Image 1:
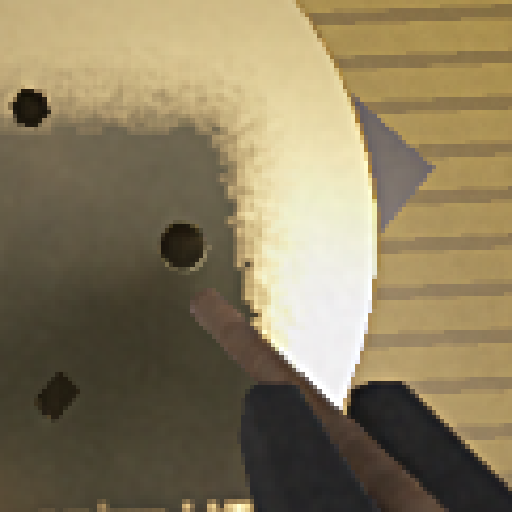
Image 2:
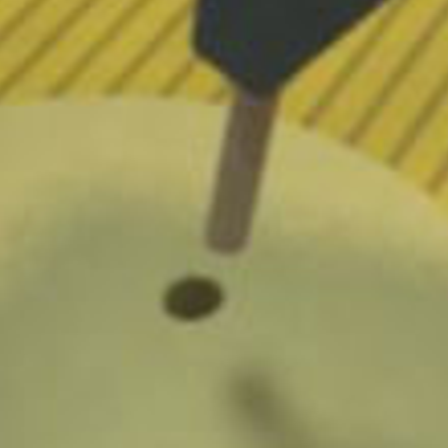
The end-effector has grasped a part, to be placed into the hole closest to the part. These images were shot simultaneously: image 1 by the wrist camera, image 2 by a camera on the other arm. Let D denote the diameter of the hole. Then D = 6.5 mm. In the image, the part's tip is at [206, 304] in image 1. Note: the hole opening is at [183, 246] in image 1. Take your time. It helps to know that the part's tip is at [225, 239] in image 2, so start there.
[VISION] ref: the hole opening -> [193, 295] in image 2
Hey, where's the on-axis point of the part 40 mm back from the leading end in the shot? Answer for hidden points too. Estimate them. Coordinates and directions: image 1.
[360, 458]
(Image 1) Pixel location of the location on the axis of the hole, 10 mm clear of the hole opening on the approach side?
[203, 259]
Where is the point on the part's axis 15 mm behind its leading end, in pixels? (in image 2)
[246, 139]
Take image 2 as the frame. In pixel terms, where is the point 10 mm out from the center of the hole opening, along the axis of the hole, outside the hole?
[185, 234]
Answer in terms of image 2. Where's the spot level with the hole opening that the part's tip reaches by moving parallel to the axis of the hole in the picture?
[234, 316]
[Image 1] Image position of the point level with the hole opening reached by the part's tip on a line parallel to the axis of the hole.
[181, 286]
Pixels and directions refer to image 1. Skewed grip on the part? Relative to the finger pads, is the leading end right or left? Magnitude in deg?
Left, 6°
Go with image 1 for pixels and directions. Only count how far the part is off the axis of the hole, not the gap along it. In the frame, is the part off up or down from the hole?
down
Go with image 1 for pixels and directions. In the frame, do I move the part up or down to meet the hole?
up
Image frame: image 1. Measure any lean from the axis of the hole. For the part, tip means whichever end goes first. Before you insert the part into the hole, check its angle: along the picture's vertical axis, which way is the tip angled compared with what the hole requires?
Up
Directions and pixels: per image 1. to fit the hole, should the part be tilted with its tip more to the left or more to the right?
right
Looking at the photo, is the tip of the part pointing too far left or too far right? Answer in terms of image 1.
It's pointing too far left.
